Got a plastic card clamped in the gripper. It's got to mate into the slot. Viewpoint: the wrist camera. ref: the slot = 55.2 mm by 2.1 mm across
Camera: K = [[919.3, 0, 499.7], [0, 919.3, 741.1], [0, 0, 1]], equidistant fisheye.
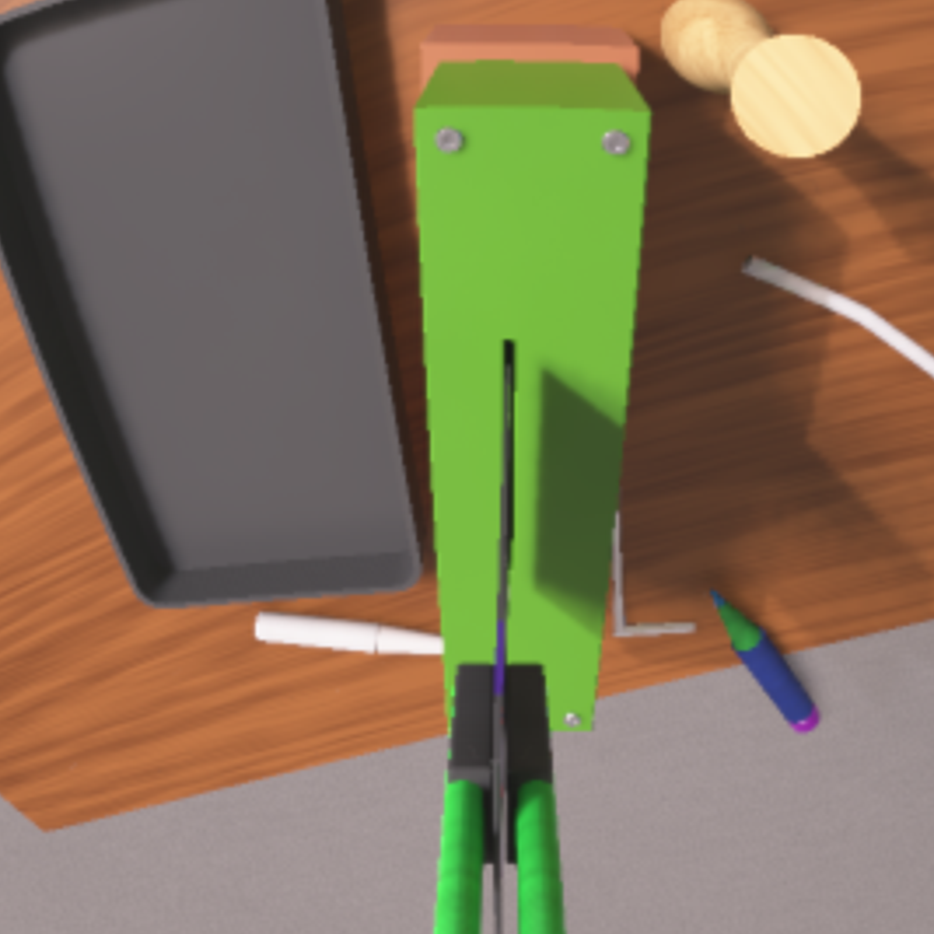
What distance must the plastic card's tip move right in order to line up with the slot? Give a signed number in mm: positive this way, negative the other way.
0.3
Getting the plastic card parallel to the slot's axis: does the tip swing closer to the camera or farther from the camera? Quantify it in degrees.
0°
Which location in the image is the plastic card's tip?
(507, 489)
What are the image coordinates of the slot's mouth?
(508, 465)
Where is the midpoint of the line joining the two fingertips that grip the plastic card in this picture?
(500, 707)
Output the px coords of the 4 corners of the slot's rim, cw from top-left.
(503, 342), (515, 342), (512, 570), (503, 570)
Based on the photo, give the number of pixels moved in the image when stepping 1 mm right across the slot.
5.1
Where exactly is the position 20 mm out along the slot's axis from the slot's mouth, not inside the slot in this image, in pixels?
(507, 526)
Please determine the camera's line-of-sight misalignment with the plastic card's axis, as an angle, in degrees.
35°
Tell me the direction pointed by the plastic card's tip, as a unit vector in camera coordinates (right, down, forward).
[0.02, -0.78, 0.63]
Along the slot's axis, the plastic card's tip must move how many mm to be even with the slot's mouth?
8.6 mm
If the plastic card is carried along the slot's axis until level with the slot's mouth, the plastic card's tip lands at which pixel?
(507, 464)
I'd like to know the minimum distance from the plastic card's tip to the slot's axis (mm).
0.3 mm
